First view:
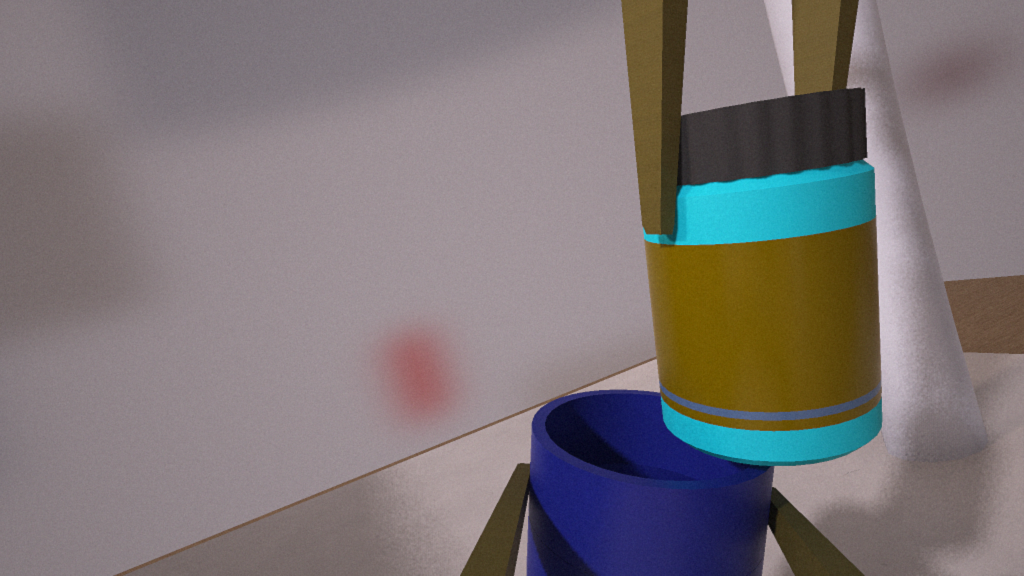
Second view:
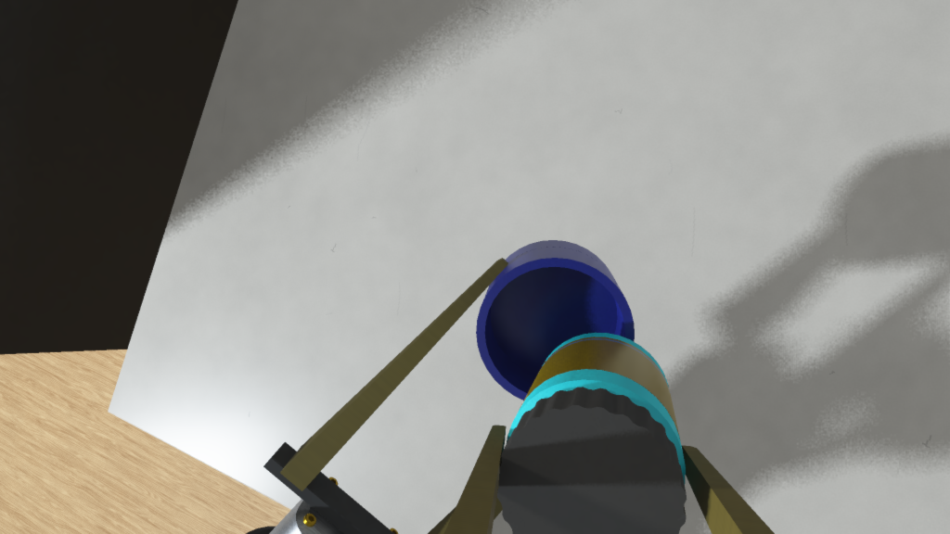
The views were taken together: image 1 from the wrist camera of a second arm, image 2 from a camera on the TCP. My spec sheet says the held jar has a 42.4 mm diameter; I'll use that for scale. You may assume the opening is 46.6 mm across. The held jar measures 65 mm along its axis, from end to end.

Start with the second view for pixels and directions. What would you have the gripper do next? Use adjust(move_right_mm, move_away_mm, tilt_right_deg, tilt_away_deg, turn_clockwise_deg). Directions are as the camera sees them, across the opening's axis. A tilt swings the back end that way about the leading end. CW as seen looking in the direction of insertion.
adjust(-12.3, -20.8, 8, 7, 0)
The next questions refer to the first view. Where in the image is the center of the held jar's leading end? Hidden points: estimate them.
(765, 421)
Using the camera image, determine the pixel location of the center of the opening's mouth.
(648, 429)
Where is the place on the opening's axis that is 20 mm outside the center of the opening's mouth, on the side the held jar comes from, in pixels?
(654, 343)
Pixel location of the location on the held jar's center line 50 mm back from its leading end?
(749, 186)
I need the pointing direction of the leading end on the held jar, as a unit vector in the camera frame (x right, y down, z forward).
[0.15, 0.97, 0.18]
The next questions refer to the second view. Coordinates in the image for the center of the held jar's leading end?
(601, 394)
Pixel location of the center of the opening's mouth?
(553, 334)
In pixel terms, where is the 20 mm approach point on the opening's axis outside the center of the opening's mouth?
(555, 356)
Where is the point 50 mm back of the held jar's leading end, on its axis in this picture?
(591, 464)
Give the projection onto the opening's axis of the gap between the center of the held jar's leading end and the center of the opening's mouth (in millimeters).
5.2 mm
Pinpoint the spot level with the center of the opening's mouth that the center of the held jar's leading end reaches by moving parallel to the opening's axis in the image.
(599, 387)
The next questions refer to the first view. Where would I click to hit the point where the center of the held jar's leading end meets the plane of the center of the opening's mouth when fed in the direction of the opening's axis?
(763, 444)
